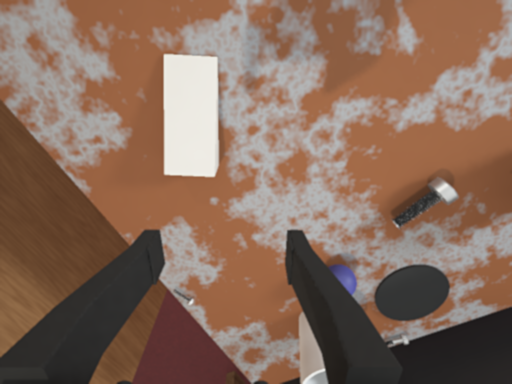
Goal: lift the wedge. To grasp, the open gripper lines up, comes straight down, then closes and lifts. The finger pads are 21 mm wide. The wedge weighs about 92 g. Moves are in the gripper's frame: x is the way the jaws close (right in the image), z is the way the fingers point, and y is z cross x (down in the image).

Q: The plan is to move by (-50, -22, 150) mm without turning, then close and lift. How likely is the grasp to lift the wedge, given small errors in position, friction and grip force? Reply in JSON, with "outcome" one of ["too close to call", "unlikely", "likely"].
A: {"outcome": "too close to call"}

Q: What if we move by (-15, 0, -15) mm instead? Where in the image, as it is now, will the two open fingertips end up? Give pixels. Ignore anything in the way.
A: (122, 265) and (257, 265)

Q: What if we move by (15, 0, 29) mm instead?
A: (200, 218) and (304, 219)
